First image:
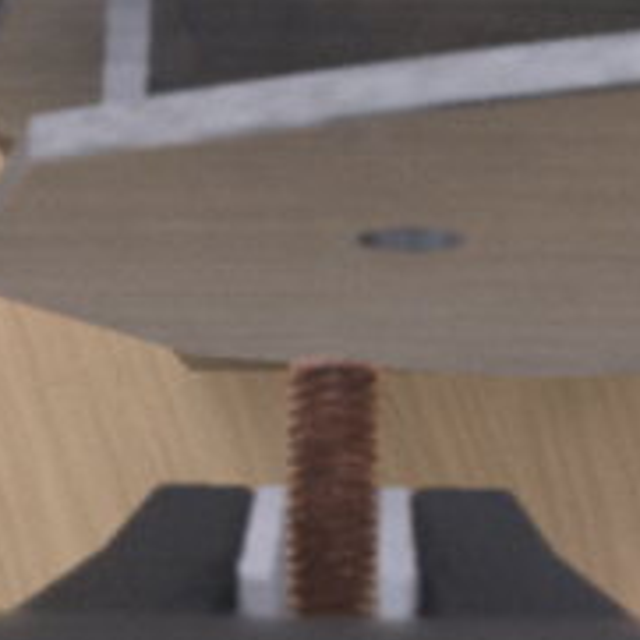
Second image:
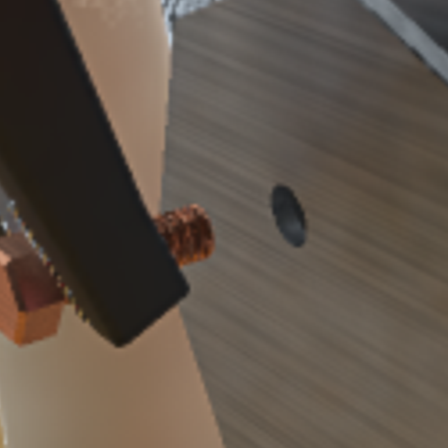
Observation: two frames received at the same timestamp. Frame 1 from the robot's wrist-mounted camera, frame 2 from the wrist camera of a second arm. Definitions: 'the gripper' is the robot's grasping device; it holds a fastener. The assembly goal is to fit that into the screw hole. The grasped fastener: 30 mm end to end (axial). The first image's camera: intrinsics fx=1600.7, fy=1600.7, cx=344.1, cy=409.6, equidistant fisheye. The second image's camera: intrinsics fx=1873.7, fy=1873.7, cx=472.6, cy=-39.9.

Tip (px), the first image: (334, 366)
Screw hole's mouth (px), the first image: (409, 240)
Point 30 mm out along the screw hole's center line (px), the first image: (406, 604)
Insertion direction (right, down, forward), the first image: [0.01, -0.99, 0.13]
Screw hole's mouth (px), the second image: (288, 215)
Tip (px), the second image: (201, 230)
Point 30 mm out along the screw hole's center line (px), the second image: (96, 290)
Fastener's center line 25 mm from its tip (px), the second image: (36, 283)
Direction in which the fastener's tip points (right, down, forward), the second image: [0.79, -0.20, 0.58]
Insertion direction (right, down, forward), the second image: [0.79, -0.25, 0.57]
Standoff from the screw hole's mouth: 10.6 mm
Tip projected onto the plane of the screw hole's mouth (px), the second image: (266, 205)
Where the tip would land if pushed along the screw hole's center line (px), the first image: (337, 240)
